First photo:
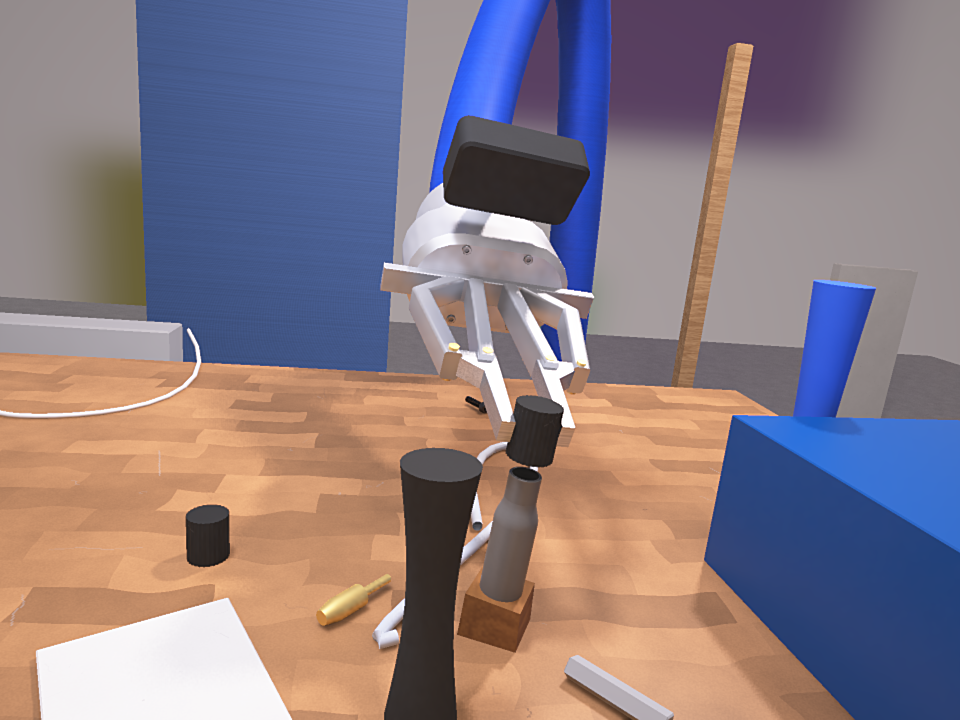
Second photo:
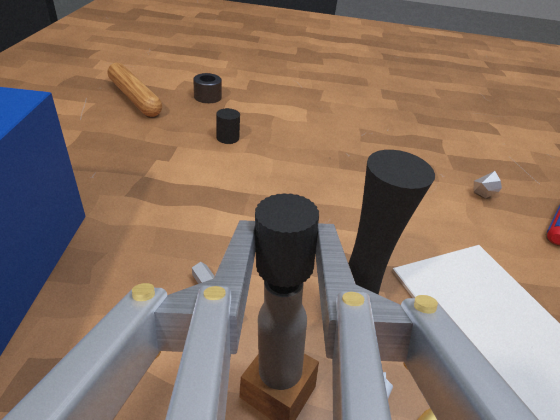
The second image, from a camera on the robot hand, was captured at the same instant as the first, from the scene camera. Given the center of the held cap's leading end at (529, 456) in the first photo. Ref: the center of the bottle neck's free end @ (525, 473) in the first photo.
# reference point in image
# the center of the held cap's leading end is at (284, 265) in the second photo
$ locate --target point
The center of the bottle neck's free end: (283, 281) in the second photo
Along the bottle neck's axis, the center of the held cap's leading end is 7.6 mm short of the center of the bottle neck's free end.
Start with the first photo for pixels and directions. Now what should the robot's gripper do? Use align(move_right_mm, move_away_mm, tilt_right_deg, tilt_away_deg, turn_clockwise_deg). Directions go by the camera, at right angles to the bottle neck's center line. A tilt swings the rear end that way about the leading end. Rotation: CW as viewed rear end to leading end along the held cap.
align(0.1, 0.1, 0, 0, 0)
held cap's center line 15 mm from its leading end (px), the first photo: (536, 421)
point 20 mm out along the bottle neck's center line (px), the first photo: (535, 427)
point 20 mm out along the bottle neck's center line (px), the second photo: (285, 237)
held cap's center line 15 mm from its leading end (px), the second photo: (286, 230)
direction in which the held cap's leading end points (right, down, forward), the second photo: [-0.02, 0.79, 0.61]
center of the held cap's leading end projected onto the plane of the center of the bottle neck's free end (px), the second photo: (284, 281)
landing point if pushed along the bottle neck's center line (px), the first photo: (525, 473)
